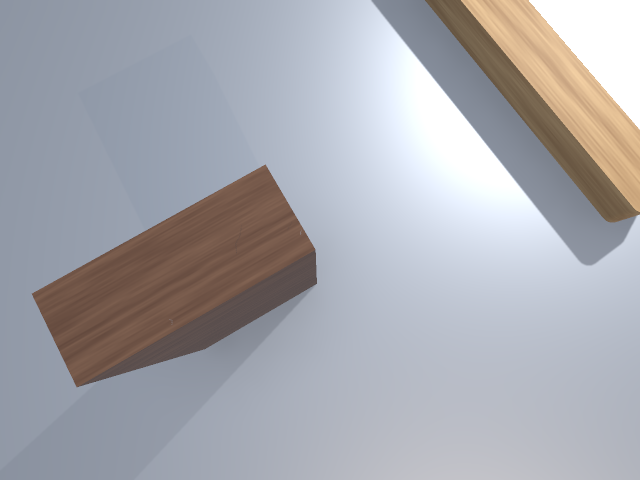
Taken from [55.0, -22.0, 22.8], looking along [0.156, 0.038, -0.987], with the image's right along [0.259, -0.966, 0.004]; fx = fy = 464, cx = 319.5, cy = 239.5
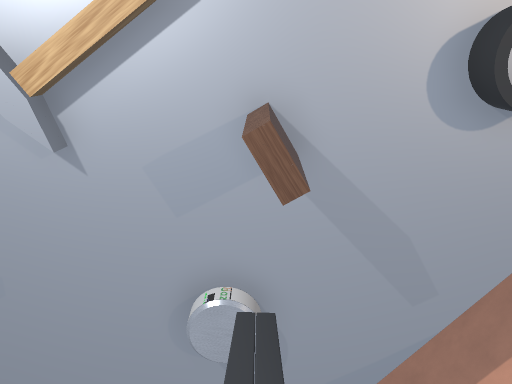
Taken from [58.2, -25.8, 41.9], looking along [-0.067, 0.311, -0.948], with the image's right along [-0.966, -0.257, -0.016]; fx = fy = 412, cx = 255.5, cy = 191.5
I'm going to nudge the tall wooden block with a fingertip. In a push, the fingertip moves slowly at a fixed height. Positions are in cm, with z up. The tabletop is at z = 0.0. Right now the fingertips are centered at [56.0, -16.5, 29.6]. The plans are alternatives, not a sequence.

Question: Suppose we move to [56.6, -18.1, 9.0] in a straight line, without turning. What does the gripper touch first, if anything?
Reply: The tall wooden block

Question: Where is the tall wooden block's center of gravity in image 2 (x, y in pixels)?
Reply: [274, 147]

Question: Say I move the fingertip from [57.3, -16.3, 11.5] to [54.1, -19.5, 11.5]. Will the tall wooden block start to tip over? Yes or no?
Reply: Yes

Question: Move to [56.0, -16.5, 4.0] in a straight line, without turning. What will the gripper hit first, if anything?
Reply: The tall wooden block
